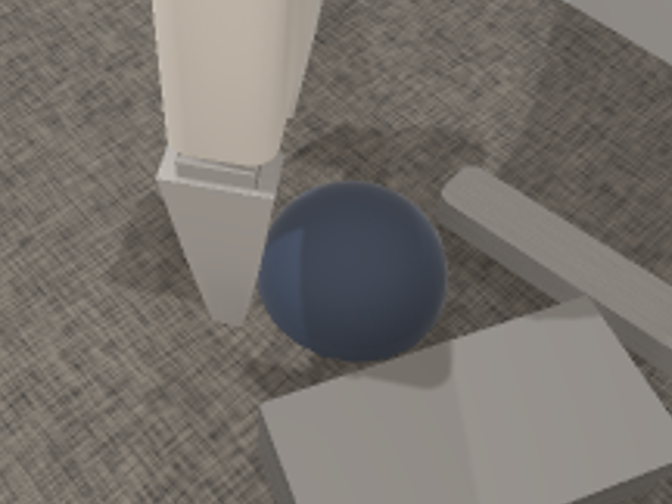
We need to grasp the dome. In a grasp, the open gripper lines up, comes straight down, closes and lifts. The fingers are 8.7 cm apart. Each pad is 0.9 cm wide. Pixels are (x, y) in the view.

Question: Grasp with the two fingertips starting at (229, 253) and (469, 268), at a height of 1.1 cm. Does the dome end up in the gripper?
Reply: Yes
